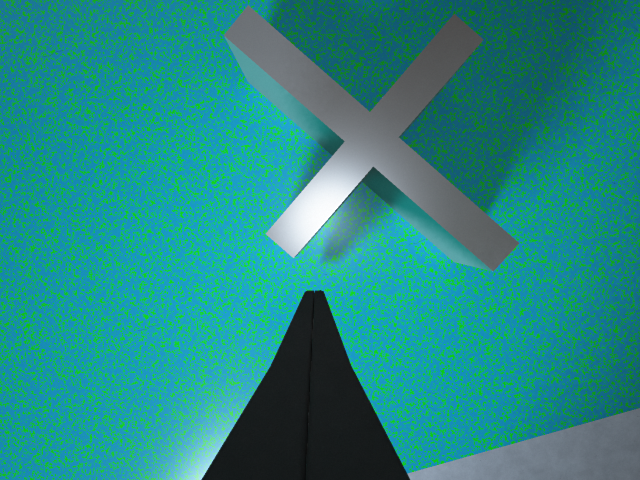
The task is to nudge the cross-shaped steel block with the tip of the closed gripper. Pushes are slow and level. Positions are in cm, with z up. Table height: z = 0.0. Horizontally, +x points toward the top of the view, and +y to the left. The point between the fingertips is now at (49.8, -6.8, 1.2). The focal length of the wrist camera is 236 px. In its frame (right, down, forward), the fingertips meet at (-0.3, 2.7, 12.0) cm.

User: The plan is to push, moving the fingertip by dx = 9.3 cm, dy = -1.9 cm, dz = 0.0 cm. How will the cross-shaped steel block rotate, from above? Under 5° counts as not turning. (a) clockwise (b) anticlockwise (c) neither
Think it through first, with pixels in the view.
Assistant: The push goes from (314, 293) to (352, 106).
In the view, it goes mostly up.
The center of mass is at (365, 151).
The push's line passes left of the center of mass.
Pushing up, left of the center of mass, turns it clockwise.
Answer: a
